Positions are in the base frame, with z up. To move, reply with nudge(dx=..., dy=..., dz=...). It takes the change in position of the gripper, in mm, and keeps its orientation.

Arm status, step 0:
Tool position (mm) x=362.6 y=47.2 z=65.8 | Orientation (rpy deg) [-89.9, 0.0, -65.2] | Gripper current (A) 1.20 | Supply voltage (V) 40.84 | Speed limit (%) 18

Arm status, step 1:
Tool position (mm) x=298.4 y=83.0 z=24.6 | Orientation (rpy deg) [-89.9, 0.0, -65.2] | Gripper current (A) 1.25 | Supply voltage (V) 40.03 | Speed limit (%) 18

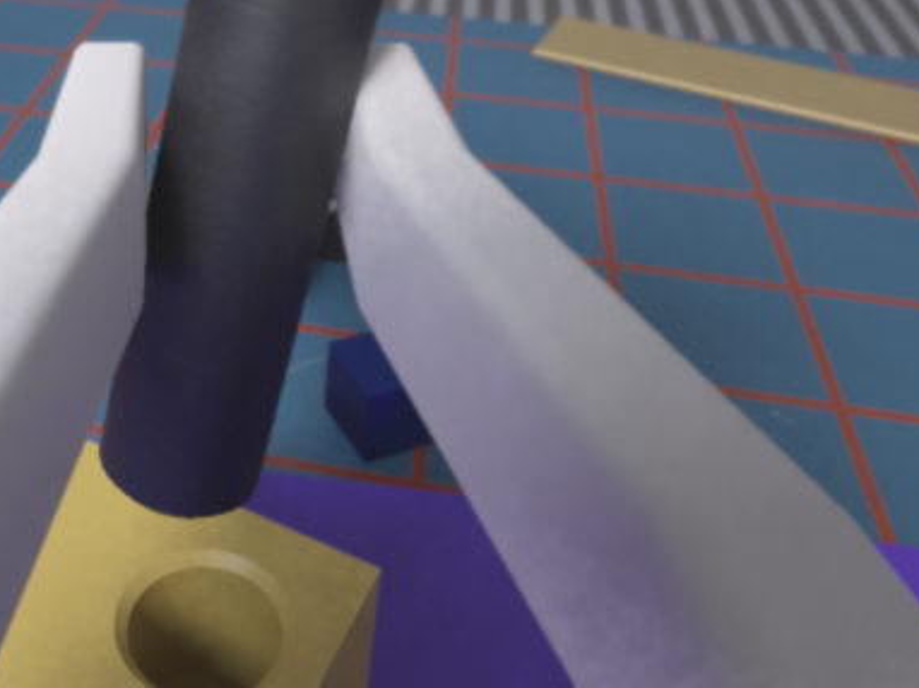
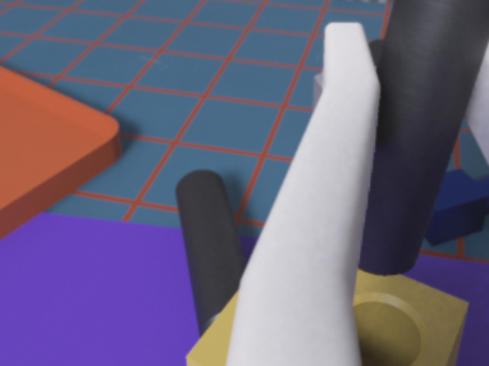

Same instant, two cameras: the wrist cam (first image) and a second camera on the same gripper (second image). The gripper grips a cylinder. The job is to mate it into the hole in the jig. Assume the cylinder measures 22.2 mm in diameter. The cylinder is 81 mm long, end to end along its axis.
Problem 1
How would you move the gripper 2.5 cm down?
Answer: nudge(dx=0.0, dy=0.0, dz=-25.0)
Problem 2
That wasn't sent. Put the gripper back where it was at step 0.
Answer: nudge(dx=64.2, dy=-35.8, dz=41.2)
